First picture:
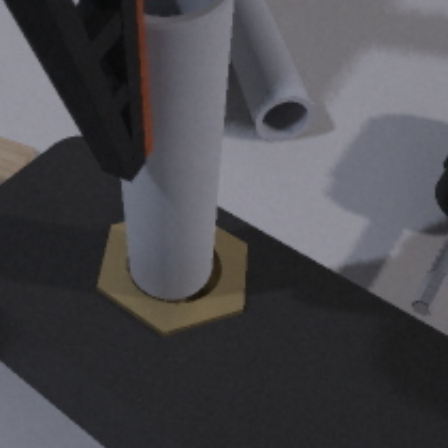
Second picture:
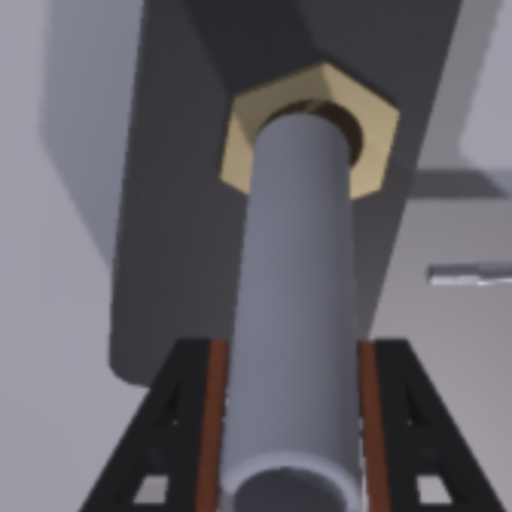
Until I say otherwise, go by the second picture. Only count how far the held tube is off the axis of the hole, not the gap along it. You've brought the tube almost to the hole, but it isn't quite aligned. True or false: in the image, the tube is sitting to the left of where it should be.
True
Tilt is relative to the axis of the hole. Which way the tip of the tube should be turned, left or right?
It should be turned to the left.
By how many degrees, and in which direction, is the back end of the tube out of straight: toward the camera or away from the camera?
2°, toward the camera
